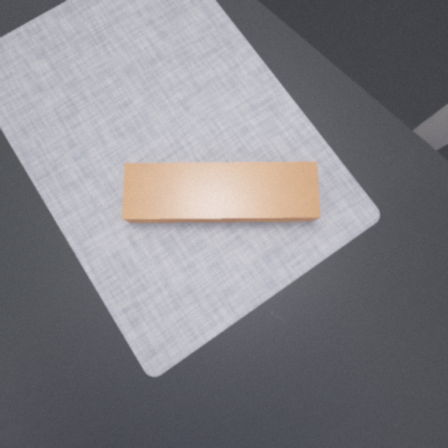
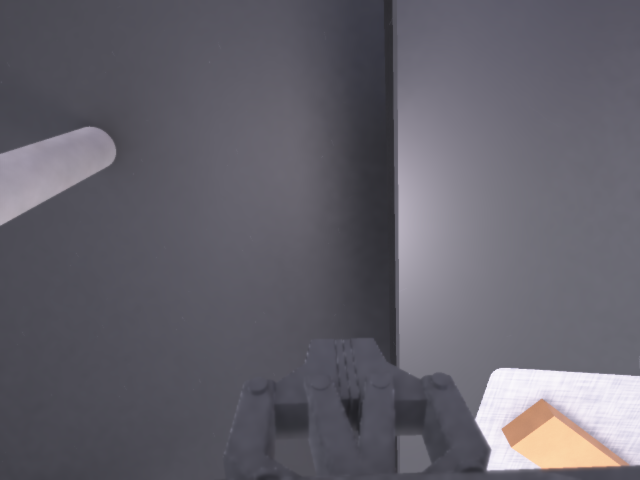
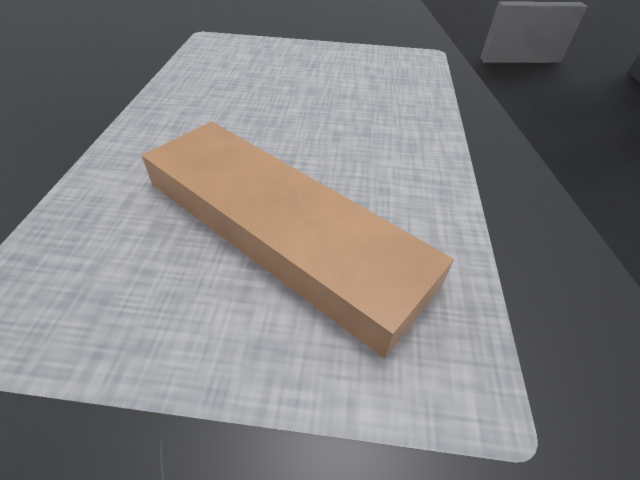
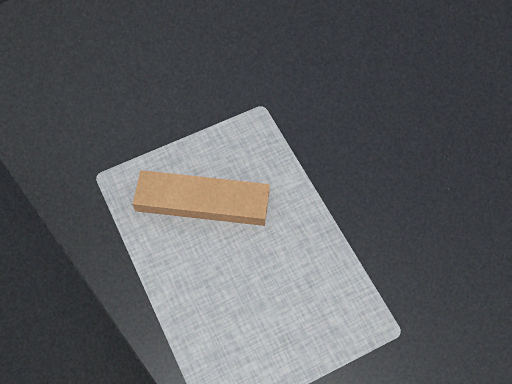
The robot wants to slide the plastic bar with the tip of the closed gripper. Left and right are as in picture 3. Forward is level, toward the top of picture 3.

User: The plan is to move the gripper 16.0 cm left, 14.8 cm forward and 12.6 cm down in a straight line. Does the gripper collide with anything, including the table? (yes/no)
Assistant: no
